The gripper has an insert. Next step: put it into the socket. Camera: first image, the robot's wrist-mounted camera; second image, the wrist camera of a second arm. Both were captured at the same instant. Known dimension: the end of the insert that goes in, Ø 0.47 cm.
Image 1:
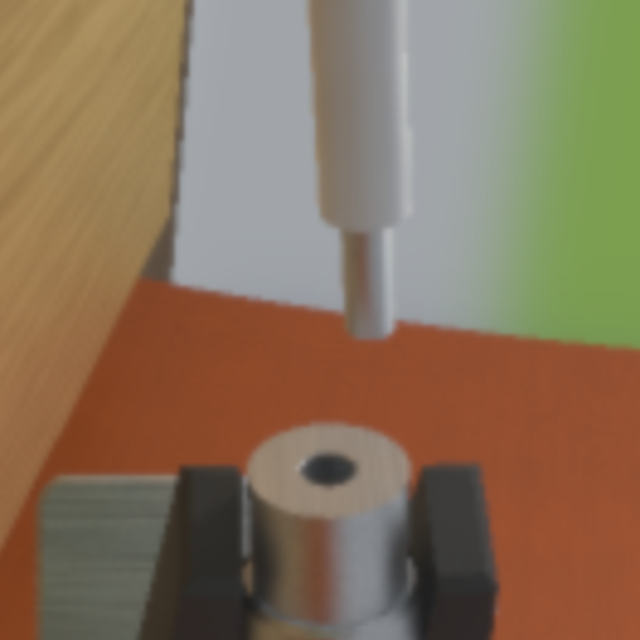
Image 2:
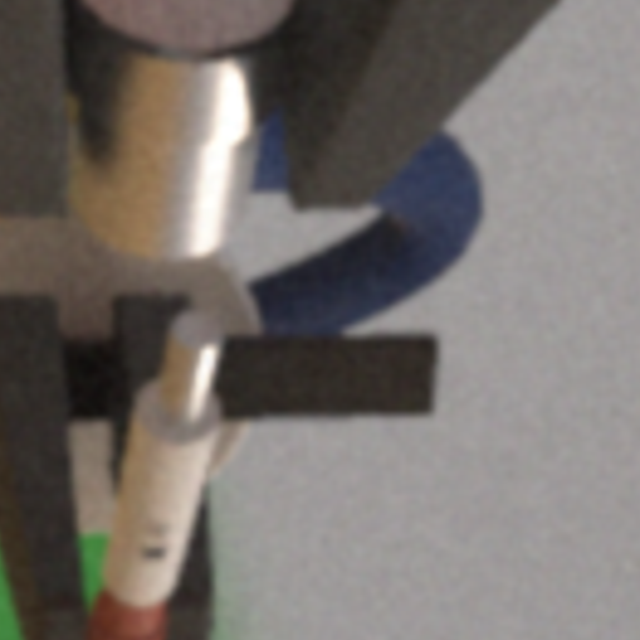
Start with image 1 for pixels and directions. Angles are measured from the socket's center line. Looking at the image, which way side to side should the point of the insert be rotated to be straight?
Left
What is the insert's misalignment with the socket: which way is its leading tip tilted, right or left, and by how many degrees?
Right, 2 degrees
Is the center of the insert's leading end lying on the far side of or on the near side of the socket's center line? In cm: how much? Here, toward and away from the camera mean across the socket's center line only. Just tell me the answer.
far side, 0.51 cm
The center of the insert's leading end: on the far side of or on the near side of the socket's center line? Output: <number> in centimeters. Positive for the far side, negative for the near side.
0.51
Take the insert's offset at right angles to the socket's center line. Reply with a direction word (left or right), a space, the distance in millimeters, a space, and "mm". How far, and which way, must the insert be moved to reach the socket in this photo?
left 3.9 mm
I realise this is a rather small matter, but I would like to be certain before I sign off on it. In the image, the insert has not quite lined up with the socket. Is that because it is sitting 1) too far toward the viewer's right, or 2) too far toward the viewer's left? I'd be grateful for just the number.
1
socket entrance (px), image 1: (328, 469)
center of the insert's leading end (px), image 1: (369, 327)
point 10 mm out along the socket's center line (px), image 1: (328, 385)
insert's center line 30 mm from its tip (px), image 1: (357, 37)
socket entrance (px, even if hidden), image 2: (159, 193)
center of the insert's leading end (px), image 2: (197, 330)
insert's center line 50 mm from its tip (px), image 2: (135, 587)
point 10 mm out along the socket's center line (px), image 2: (150, 268)
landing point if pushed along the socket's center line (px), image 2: (213, 234)
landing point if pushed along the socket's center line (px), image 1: (369, 438)
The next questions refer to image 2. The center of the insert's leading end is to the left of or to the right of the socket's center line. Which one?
right
